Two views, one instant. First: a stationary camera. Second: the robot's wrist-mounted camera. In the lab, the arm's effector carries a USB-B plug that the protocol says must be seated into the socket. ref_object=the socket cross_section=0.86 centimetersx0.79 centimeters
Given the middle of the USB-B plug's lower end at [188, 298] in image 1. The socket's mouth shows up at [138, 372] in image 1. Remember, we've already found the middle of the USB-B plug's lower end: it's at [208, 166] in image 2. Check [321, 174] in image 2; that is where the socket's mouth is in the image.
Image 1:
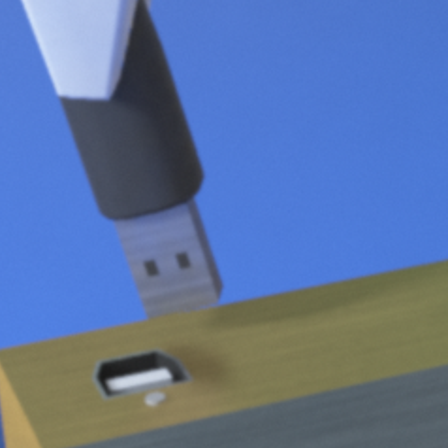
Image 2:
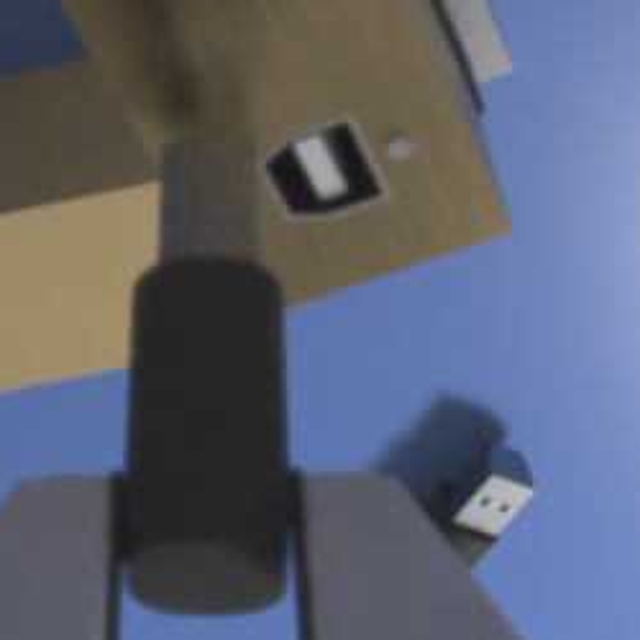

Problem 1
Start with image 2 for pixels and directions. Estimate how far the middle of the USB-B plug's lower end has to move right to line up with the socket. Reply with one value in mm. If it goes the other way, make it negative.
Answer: 8.9
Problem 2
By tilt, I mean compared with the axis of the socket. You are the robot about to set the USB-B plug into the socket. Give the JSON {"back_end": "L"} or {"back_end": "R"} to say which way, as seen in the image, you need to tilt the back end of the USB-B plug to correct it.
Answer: {"back_end": "R"}
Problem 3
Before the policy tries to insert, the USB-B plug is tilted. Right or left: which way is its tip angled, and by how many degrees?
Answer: Right, 4 degrees
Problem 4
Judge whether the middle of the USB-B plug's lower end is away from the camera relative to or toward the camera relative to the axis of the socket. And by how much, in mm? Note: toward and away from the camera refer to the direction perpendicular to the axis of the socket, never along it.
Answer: Toward, 5.3 mm
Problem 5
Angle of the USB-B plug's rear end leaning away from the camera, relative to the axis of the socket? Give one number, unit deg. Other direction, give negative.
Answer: 13
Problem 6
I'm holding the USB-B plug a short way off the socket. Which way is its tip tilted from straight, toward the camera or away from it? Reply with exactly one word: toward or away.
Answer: toward
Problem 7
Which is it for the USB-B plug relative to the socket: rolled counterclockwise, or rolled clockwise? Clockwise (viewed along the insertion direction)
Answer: Clockwise
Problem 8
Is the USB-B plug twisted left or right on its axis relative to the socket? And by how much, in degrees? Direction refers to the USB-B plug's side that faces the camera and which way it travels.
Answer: Right, 23 deg
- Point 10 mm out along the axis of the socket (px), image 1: [129, 286]
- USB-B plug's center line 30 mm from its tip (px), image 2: [206, 533]
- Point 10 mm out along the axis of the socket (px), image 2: [334, 257]
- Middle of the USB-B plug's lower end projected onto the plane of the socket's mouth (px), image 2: [206, 134]
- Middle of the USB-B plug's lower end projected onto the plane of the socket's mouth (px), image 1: [191, 331]
